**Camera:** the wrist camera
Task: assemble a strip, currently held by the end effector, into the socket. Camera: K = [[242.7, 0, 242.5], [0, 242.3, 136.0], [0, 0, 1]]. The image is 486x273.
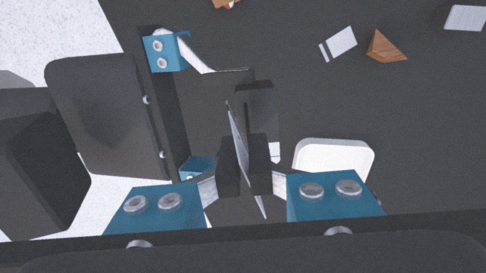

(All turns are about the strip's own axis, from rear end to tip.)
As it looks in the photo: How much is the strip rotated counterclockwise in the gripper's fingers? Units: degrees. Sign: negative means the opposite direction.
13
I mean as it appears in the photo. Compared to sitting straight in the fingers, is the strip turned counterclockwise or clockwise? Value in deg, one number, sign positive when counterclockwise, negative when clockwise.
13
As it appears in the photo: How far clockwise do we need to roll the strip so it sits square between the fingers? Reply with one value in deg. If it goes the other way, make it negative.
13
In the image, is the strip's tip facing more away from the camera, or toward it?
away
